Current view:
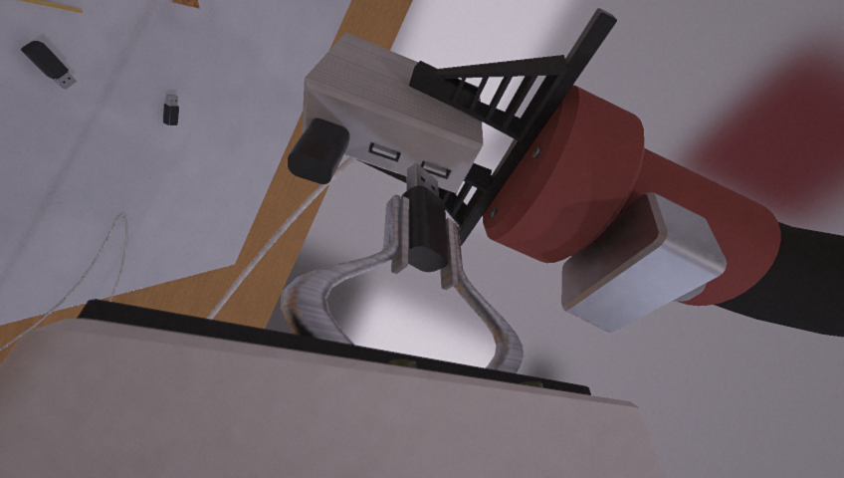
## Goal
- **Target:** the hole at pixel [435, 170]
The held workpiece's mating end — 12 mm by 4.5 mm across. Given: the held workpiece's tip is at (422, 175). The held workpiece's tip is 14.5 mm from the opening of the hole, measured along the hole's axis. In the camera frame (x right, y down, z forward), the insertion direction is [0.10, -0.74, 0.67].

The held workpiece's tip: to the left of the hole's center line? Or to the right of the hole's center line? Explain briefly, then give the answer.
Tip at (422, 175), hole at (435, 170)
Gap along the axis ≈ 14.5 mm
Pushed straight in, it lands at (426, 152)
Its miss has a component of 11.2 px to the left
Scale that way ≈ 2.54 px/mm
Offset = 11.2 / 2.54 = 4.4 mm
Final answer: Left

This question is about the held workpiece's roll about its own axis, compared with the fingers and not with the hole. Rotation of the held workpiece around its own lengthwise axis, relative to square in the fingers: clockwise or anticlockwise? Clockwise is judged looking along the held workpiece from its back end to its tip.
Clockwise

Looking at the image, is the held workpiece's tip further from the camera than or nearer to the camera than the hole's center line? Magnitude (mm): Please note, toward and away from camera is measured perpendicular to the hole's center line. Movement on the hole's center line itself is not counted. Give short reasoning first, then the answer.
Tip at (422, 175), hole at (435, 170)
Gap along the axis ≈ 14.5 mm
Pushed straight in, it lands at (426, 152)
Its miss has a component of 16.0 px nearer to the camera
Scale that way ≈ 2.17 px/mm
Offset = 16.0 / 2.17 = 7.4 mm
Final answer: 7.4 mm nearer

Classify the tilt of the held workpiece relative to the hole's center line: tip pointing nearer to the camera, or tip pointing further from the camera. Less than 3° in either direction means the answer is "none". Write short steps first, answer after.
Tip at (422, 175)
30 mm back along its center line: (424, 245)
If it were straight, that would be at (412, 237)
The difference has a component of 7.8 px further from the camera
At about 2.26 px/mm, that's 7.8 / 2.26 = 3.5 mm
Its back end leans asin(3.5 / 30) = 7° that way, so its tip points nearer to the camera
Final answer: Nearer

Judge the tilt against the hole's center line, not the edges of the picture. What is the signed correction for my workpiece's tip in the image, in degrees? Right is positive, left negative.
7°

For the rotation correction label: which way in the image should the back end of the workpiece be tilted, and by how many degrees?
Left, 7°

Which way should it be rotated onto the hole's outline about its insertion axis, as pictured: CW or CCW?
CCW

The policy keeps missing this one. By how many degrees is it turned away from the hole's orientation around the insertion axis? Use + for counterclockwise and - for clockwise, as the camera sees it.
-31°

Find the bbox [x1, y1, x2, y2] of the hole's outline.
[419, 160, 451, 179]

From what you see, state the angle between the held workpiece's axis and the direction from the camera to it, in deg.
43

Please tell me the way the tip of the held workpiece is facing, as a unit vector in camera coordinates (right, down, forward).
[-0.02, -0.82, 0.57]
